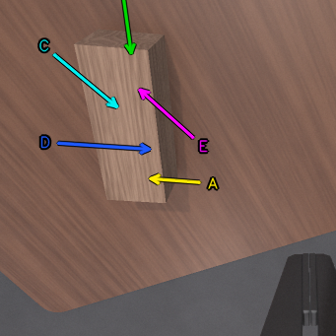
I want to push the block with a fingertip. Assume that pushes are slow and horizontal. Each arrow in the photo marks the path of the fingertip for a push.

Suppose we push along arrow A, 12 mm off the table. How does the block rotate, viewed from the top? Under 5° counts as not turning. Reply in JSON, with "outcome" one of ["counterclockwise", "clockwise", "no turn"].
{"outcome": "clockwise"}
